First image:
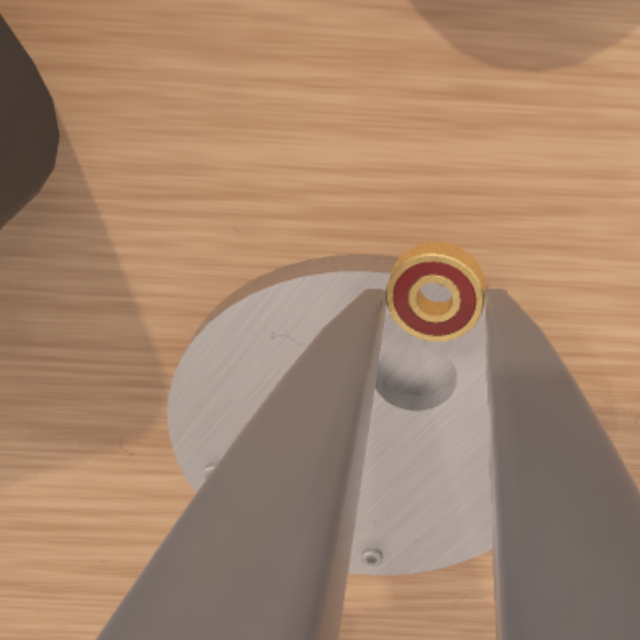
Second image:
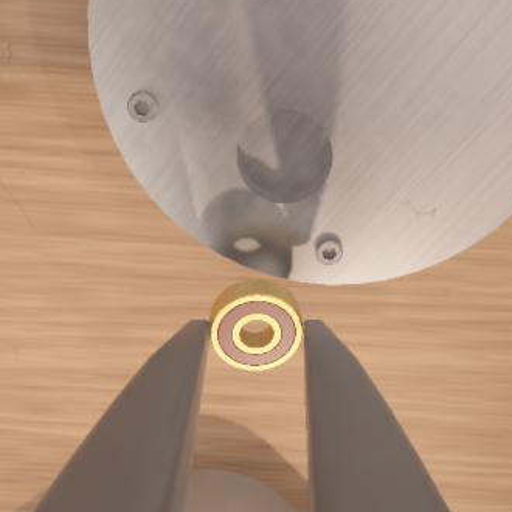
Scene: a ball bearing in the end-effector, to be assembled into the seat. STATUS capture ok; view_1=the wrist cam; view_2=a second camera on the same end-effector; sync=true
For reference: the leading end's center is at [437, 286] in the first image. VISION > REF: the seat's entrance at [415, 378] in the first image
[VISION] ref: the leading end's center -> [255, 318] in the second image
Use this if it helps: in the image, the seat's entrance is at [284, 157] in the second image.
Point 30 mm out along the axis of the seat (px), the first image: [406, 478]
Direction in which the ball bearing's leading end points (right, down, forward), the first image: [0.08, -0.46, 0.89]
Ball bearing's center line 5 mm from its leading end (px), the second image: [256, 332]
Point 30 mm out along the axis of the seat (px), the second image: [284, 215]
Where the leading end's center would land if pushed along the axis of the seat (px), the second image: [256, 295]
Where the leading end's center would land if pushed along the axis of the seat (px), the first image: [439, 260]
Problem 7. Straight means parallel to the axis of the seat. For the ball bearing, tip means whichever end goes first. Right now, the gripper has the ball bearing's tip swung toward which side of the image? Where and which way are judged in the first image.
Right
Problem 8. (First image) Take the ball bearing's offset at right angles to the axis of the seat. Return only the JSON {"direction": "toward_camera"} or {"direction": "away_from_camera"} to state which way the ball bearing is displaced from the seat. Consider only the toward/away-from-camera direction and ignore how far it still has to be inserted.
{"direction": "toward_camera"}
